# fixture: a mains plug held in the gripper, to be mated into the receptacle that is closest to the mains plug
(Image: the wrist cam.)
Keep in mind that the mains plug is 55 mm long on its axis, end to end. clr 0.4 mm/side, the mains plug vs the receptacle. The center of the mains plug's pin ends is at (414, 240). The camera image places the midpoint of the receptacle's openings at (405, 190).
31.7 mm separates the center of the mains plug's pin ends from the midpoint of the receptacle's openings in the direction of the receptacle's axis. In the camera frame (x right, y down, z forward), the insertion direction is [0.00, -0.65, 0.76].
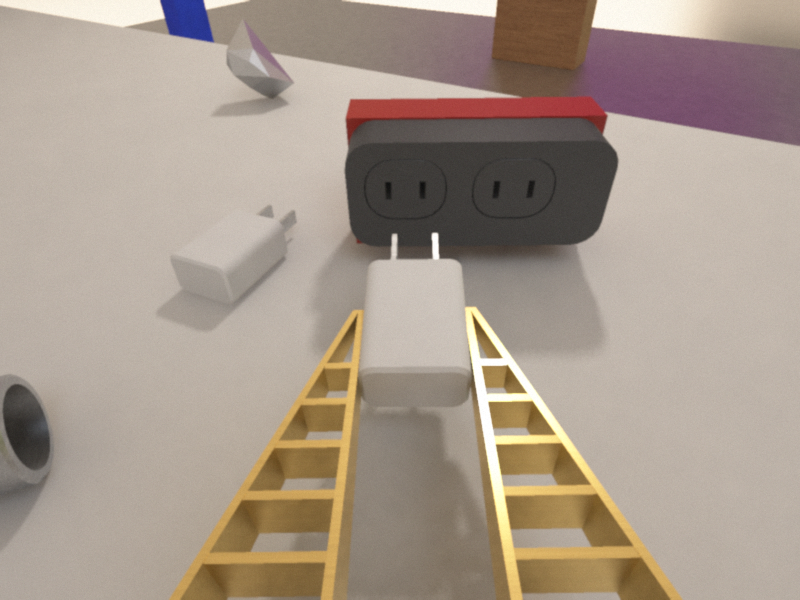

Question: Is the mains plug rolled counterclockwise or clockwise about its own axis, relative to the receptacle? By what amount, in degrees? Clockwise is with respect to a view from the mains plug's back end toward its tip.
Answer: 1 deg counterclockwise

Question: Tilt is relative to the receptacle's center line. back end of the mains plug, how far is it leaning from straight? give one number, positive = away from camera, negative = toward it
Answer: +8°

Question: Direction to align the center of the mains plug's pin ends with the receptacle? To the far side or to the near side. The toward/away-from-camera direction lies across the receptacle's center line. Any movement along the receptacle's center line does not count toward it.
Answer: Near side

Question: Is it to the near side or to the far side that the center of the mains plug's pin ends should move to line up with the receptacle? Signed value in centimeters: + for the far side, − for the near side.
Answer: -0.11
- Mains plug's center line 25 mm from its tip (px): (414, 298)
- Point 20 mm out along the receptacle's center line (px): (405, 218)
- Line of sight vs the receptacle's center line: 28 deg
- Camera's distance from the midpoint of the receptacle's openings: 18.3 cm
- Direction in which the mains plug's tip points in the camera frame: [0.01, -0.75, 0.67]
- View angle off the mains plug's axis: 42 deg
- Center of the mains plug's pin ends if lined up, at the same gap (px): (405, 237)
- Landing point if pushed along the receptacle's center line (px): (413, 193)
